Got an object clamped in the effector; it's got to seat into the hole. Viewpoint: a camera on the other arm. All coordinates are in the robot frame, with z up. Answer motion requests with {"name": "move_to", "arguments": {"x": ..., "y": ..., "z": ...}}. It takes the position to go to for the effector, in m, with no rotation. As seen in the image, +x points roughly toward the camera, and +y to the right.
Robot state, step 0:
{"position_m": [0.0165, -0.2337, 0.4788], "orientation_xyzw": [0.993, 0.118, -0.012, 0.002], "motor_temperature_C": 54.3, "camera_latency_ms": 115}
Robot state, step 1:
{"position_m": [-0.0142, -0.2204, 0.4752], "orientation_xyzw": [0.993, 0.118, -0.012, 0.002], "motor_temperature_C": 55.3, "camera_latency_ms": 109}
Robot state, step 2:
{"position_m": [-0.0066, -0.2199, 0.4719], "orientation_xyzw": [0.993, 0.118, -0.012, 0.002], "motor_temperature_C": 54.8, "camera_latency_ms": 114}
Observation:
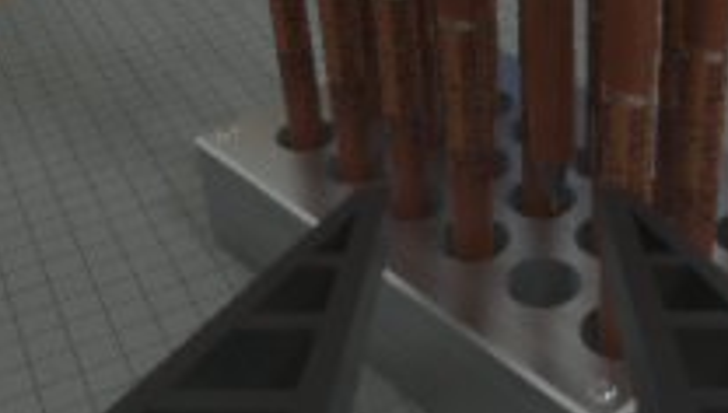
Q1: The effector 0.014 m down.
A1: {"name": "move_to", "arguments": {"x": -0.0066, "y": -0.2199, "z": 0.4579}}

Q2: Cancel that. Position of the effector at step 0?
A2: [0.0165, -0.2337, 0.4788]

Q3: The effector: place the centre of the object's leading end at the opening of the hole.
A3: {"name": "move_to", "arguments": {"x": -0.0075, "y": -0.2222, "z": 0.4557}}
